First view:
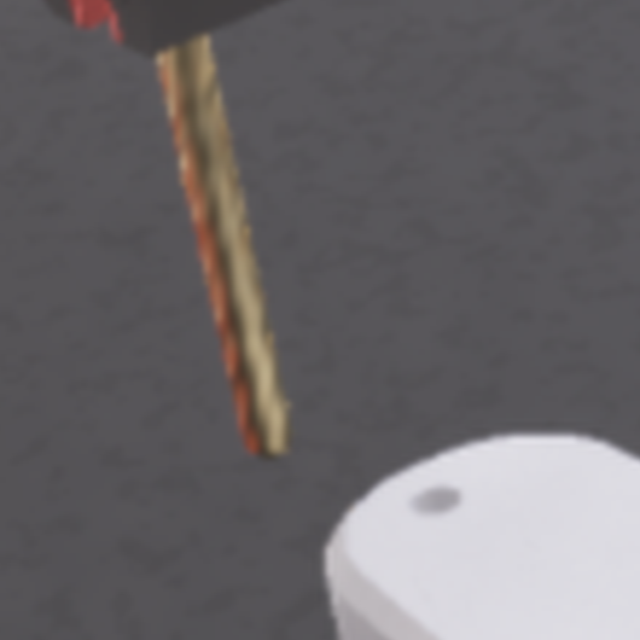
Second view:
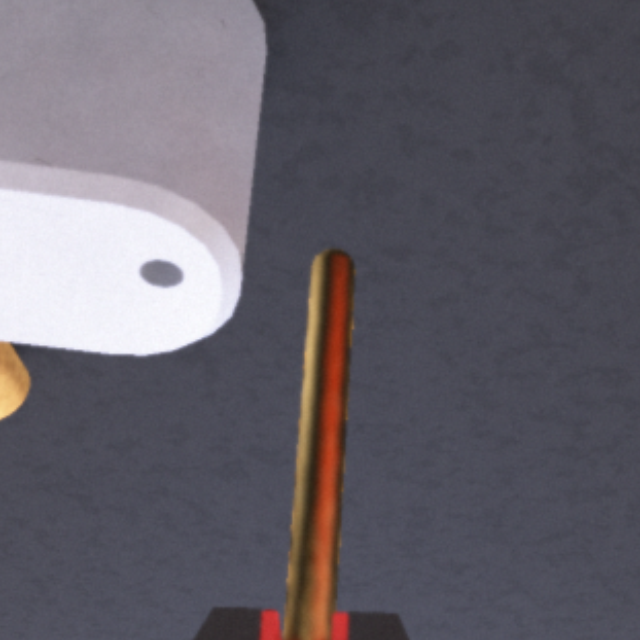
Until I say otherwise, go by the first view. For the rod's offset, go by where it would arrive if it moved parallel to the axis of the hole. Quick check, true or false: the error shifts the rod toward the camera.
False
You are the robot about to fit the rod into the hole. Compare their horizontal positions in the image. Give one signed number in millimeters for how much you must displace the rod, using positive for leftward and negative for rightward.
-12 mm
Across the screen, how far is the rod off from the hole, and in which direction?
12 mm to the left
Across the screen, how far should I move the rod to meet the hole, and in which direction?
12 mm to the right
